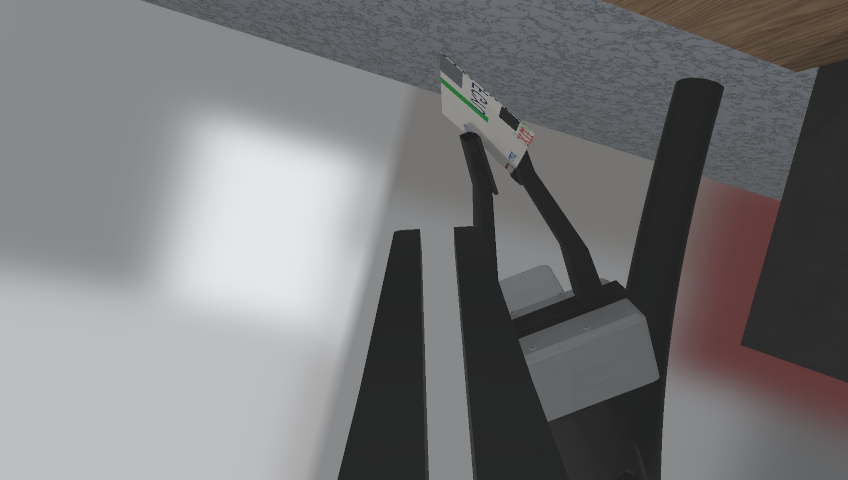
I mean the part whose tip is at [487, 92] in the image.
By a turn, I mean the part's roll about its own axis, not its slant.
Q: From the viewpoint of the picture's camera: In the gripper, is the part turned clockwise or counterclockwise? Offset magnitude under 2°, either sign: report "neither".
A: Counterclockwise
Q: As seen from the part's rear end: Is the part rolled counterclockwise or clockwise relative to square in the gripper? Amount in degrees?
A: 27° clockwise
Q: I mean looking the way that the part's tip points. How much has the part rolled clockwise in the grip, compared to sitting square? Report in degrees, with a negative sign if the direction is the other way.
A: +27
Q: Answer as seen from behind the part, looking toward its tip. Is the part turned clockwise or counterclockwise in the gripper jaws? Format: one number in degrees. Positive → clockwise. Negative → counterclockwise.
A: +27
